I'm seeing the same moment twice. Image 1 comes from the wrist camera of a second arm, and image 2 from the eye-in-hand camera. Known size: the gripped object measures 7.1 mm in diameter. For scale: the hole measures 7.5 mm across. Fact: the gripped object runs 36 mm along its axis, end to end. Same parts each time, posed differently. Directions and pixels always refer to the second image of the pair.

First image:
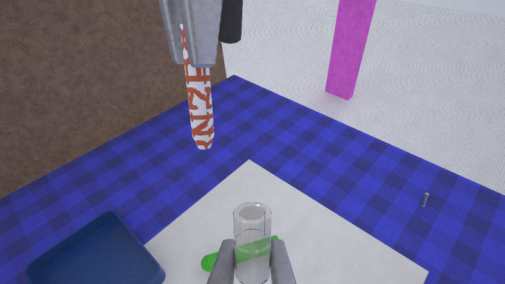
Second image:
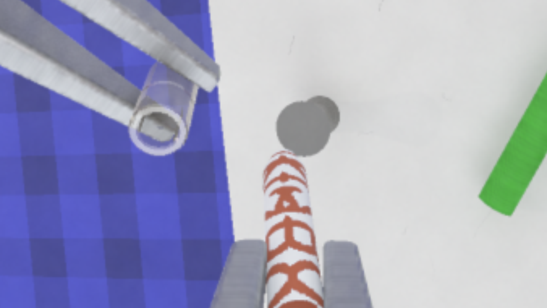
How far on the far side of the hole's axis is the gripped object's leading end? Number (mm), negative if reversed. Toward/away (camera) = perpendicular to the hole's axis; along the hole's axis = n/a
-5.3
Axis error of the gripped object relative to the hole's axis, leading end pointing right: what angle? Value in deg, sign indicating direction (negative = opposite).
-1
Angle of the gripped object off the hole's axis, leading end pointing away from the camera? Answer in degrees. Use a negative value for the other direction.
0
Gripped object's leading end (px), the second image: (283, 159)
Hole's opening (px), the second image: (158, 131)
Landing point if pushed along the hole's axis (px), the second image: (281, 120)

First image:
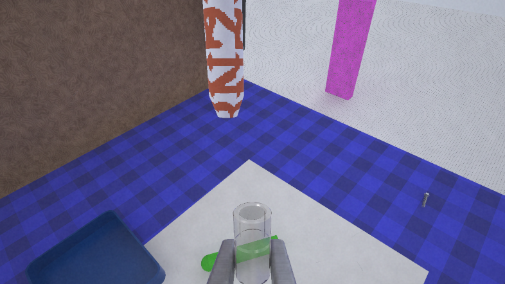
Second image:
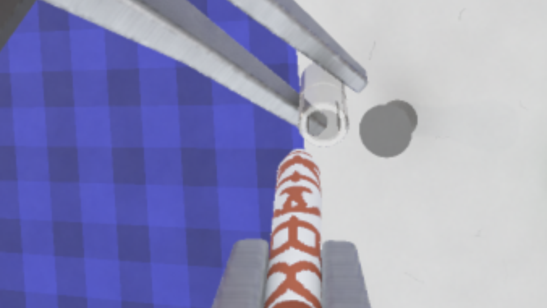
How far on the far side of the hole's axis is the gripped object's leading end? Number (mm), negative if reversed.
-9.9
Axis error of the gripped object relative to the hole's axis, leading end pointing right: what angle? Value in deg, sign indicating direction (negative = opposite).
0
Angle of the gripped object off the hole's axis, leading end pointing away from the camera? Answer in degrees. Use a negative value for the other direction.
0
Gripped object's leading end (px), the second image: (299, 159)
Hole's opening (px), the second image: (323, 125)
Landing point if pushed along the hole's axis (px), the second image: (302, 84)

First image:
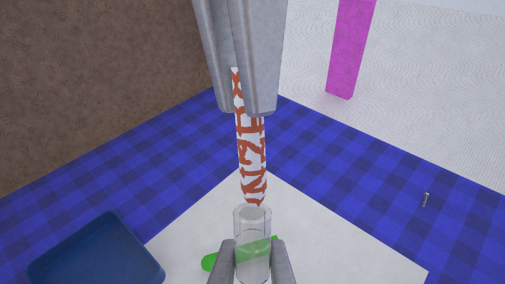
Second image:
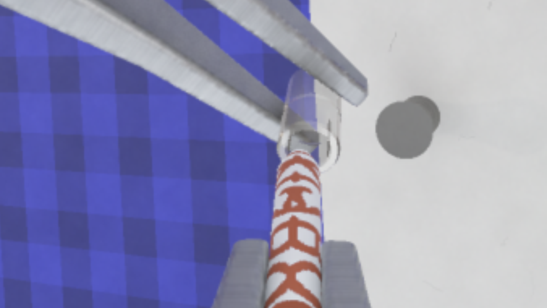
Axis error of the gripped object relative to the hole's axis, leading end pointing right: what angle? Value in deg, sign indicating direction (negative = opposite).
-3
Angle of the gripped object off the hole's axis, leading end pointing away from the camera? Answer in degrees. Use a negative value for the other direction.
2
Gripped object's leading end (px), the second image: (299, 159)
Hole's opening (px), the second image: (308, 149)
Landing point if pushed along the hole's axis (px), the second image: (300, 149)

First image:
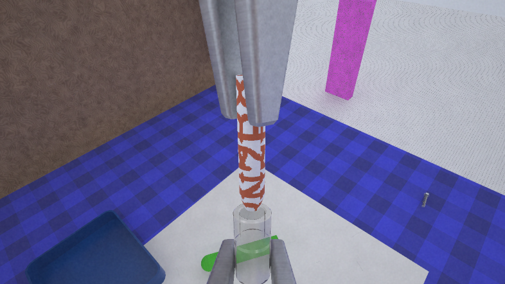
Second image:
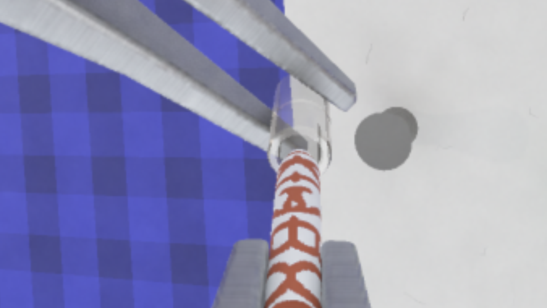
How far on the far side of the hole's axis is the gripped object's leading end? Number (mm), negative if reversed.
0.0
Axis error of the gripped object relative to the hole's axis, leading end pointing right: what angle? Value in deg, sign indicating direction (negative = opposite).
0
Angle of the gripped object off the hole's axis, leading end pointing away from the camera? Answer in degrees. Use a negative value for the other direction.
0
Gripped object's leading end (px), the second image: (299, 159)
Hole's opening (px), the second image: (299, 155)
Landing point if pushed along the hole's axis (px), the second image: (299, 155)

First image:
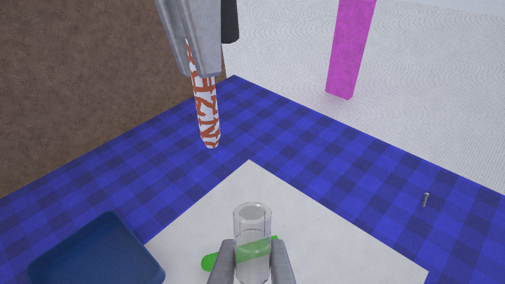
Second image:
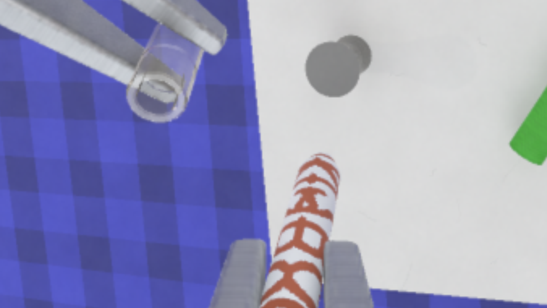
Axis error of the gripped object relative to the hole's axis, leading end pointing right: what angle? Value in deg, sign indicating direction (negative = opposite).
9
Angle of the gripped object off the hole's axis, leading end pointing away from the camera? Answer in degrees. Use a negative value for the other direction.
6
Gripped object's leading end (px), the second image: (322, 162)
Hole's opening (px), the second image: (156, 98)
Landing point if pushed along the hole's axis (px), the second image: (321, 122)

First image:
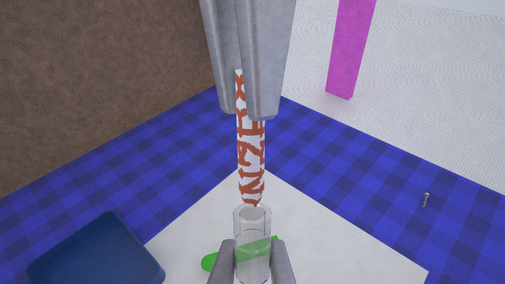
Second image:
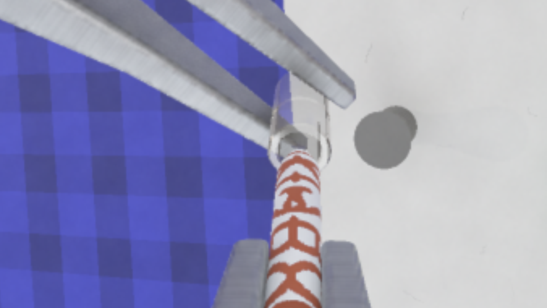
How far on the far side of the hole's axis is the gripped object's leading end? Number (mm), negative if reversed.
-0.1
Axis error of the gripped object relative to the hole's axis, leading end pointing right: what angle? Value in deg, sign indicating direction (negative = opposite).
0
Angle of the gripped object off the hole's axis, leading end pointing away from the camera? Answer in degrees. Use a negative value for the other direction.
0
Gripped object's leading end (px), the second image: (299, 159)
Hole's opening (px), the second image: (299, 152)
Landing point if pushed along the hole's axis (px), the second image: (299, 151)
